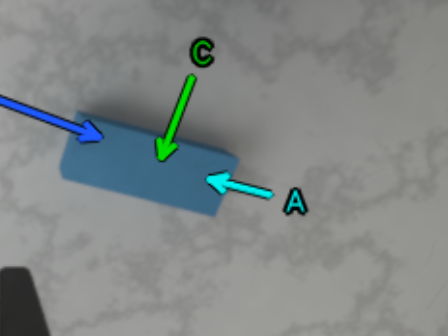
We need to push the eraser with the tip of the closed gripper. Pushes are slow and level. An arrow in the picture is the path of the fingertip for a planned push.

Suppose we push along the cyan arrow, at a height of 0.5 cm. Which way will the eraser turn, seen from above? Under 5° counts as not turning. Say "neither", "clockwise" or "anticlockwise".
neither
